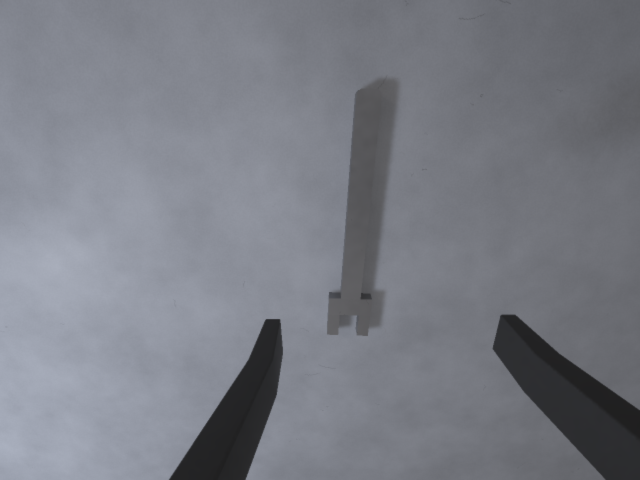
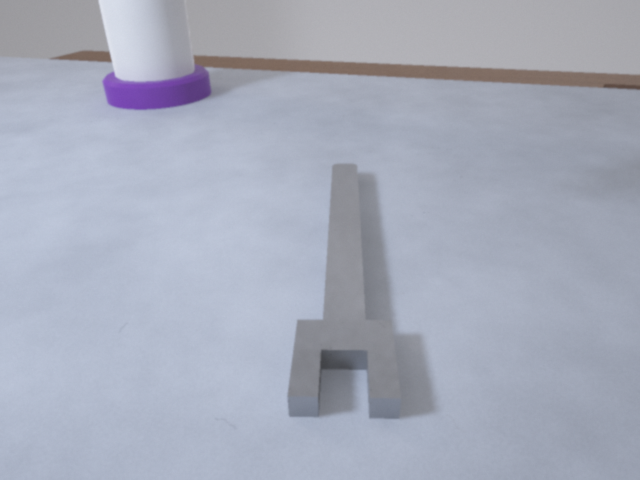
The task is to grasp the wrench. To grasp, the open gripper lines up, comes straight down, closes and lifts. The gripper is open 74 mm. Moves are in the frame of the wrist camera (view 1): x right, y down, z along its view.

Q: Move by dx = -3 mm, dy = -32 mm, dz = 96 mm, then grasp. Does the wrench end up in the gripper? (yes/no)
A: yes

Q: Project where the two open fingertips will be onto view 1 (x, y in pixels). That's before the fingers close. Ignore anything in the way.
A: (295, 241) and (409, 239)

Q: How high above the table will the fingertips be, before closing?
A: 3 mm

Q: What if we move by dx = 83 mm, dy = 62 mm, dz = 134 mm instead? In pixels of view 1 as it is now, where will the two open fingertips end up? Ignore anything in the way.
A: (410, 363) and (506, 361)

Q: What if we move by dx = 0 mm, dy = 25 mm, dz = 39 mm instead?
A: (292, 363) and (450, 360)

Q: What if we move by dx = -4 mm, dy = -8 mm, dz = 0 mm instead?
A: (270, 313) and (484, 309)

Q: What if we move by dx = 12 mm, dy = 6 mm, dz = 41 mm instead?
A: (317, 322) and (473, 319)

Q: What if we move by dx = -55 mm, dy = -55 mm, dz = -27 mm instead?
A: (55, 154) and (341, 148)

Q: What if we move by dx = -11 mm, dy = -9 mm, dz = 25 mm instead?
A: (262, 298) and (437, 295)

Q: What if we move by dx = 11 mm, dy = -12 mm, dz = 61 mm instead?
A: (315, 279) and (452, 276)
